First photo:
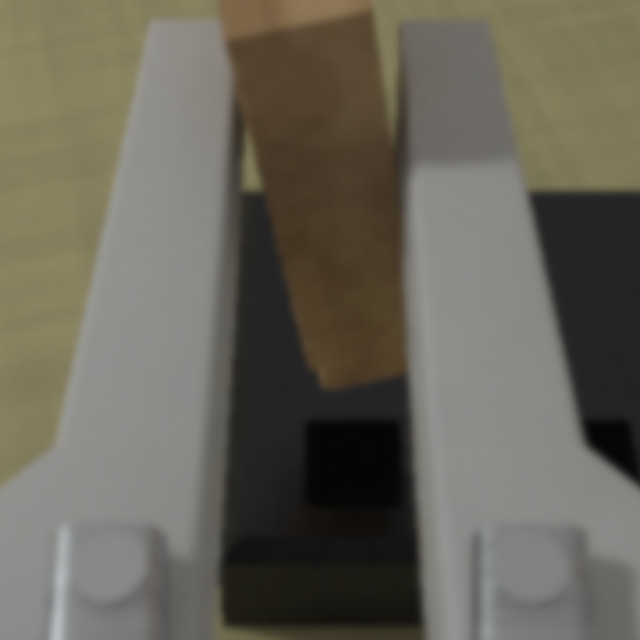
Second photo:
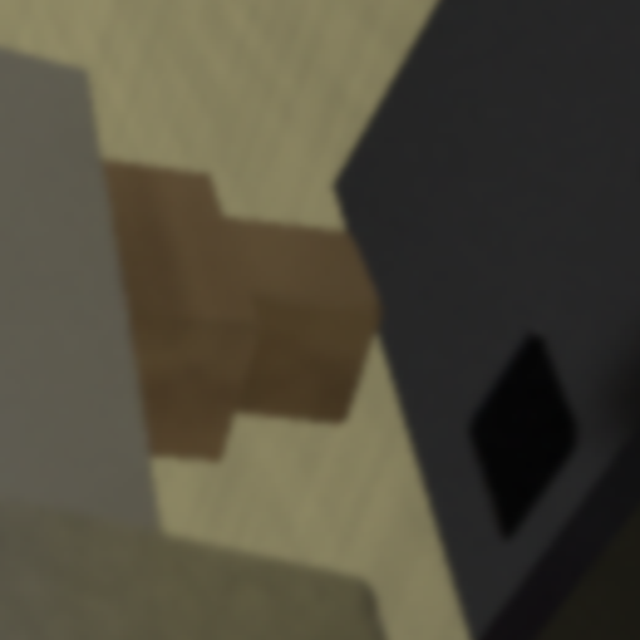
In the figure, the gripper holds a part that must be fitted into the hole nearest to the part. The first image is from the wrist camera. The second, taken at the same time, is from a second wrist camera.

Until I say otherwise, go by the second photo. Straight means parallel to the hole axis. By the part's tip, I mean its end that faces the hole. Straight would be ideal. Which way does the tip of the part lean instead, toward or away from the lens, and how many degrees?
Toward the lens, 5.9°
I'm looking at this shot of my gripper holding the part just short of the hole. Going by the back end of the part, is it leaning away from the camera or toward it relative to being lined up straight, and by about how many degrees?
Away from the camera, 5.9°
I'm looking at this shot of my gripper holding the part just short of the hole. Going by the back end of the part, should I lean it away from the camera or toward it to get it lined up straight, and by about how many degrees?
Toward the camera, 5.9°
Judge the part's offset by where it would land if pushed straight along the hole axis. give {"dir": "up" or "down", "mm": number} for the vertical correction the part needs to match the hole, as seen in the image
{"dir": "down", "mm": 4}
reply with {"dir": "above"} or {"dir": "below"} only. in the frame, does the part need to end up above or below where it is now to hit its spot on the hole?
{"dir": "below"}
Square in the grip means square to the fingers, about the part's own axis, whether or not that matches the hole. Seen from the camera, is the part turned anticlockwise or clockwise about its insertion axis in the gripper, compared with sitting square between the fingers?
Anticlockwise
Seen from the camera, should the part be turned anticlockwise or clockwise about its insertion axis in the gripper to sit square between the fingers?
Clockwise
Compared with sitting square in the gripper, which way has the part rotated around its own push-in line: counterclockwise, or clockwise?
It has rotated counterclockwise, by 8.2 degrees.
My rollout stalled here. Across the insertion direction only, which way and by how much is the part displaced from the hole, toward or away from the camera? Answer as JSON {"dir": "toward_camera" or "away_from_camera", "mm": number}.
{"dir": "away_from_camera", "mm": 4}
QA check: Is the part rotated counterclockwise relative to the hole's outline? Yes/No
Yes
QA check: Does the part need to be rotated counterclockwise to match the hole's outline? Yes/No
No
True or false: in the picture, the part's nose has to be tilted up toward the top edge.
False
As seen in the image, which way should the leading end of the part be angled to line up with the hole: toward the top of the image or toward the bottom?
bottom
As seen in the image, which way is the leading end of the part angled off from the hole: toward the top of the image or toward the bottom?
top
